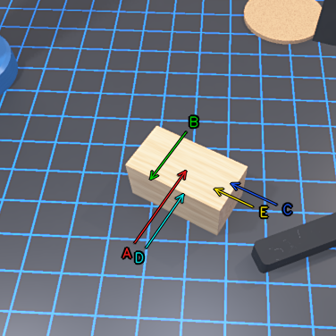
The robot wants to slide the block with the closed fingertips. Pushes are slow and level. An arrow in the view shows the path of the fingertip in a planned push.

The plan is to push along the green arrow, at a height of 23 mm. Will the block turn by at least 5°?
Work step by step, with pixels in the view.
The push goes from [186, 132] to [150, 179].
In the view, it goes mostly down.
The center of mass is at [186, 180].
The push's line passes left of the center of mass.
Pushing down, left of the center of mass, turns it counterclockwise.
Answer: Yes.
